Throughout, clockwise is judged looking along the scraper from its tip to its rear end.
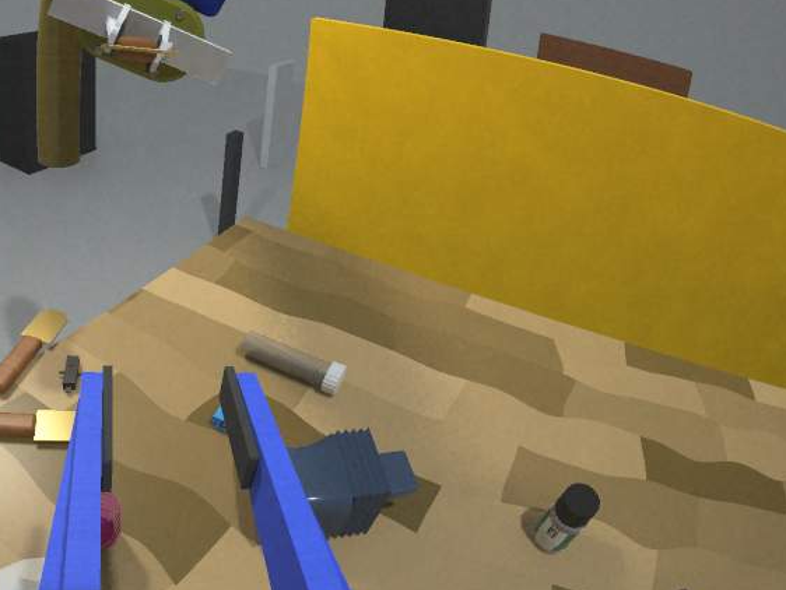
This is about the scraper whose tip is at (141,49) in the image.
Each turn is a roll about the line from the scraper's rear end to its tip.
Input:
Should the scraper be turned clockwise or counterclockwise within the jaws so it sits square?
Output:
clockwise

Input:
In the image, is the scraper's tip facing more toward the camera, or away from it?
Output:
toward
